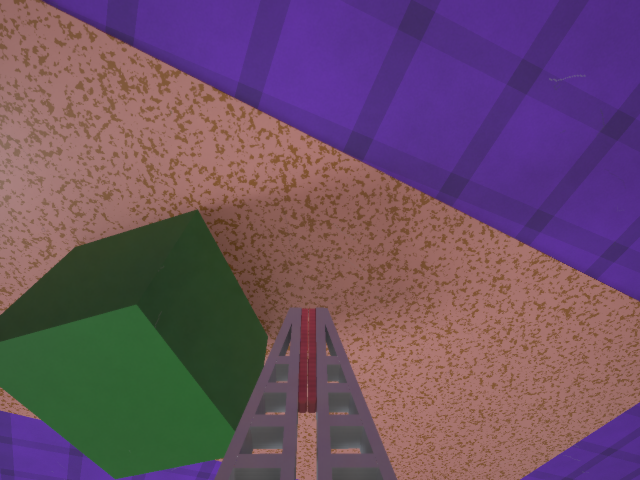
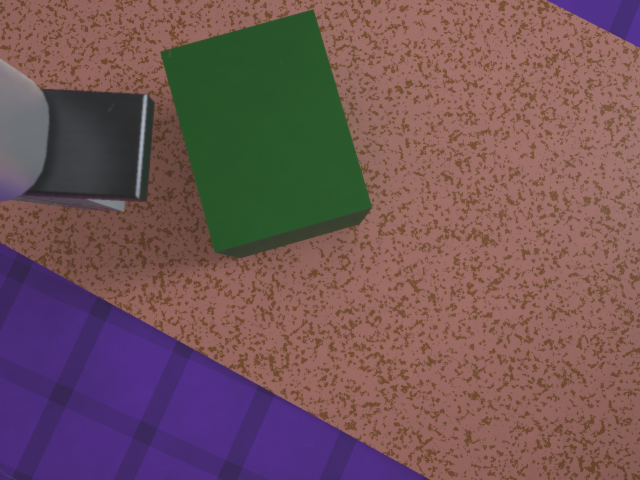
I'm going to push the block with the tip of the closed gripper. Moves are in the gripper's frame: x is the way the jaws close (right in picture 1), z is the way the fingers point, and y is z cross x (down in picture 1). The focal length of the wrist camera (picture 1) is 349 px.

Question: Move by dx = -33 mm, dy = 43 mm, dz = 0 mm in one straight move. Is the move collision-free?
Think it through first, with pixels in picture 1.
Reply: Path of the gripper's tip: (308, 312) to (230, 387)
Height above the table: 46 mm to 46 mm
After 37 mm, a finger hits the block at (218, 411).
Answer: No

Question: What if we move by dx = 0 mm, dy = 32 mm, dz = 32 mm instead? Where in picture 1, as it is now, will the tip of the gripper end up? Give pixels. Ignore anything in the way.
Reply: (308, 316)

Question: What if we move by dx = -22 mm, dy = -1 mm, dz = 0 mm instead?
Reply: (247, 310)

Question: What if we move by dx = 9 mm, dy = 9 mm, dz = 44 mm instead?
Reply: (328, 264)

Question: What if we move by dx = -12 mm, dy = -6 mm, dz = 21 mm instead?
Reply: (279, 265)

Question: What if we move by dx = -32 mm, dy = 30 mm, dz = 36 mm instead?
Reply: (242, 307)

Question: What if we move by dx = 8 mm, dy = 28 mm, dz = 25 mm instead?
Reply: (326, 320)

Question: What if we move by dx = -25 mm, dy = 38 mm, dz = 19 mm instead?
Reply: (254, 346)

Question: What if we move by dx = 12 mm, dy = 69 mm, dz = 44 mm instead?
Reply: (329, 350)
